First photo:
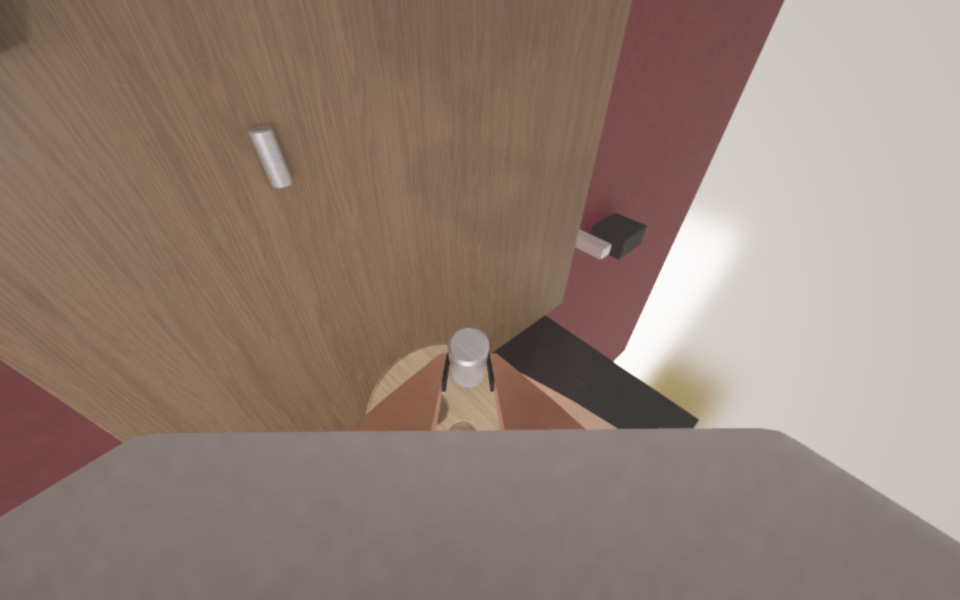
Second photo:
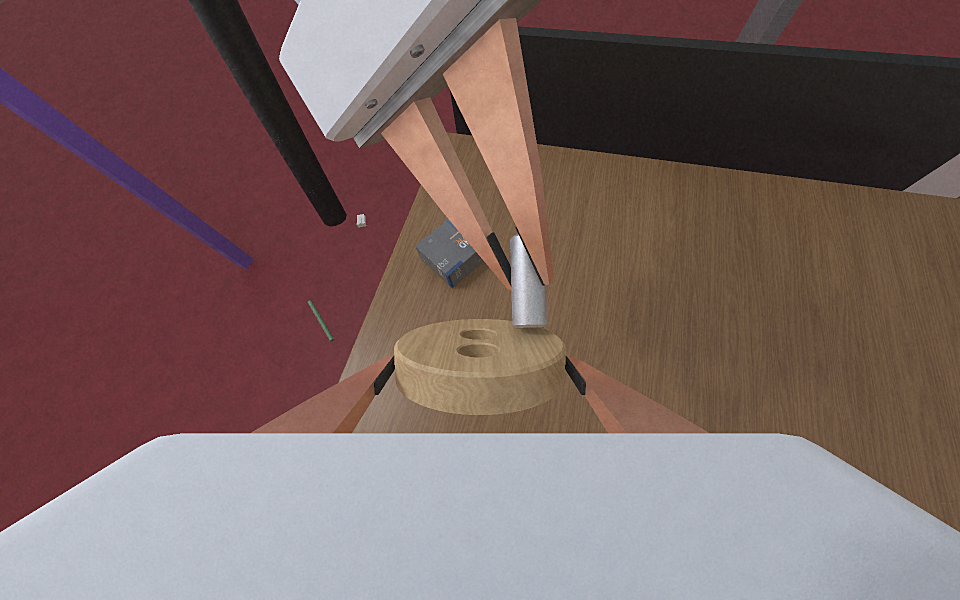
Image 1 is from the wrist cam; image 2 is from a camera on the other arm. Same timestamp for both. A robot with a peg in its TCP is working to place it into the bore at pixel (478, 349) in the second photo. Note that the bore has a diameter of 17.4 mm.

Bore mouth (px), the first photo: x=463, y=439
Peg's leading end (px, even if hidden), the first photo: x=468, y=371
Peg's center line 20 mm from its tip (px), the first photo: x=468, y=361
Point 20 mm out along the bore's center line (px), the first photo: x=472, y=445
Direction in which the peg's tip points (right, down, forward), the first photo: [-0.03, 0.43, 0.90]
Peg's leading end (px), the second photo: x=529, y=327
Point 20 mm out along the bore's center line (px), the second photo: x=478, y=303
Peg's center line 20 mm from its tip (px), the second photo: x=528, y=287
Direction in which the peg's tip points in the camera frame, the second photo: [0.02, 0.99, -0.11]
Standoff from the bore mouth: 0.31 cm
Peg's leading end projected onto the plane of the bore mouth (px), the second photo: x=529, y=334
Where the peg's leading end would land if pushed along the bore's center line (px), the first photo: x=466, y=372
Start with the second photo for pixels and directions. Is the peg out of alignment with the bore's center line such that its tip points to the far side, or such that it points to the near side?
Near side
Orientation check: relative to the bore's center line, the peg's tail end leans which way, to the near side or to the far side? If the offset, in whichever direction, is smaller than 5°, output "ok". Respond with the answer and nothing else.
Far side
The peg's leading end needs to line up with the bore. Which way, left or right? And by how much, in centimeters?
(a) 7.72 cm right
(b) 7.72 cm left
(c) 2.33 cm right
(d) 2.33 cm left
d
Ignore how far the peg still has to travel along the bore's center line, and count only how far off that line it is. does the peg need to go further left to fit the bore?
yes
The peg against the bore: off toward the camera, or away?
away
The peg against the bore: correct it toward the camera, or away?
toward the camera
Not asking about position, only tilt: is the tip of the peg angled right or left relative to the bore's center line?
Right
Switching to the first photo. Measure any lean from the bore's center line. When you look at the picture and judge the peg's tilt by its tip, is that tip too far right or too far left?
The tip is too far right.
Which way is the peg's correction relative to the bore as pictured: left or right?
Left
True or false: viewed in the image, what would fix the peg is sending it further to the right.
False
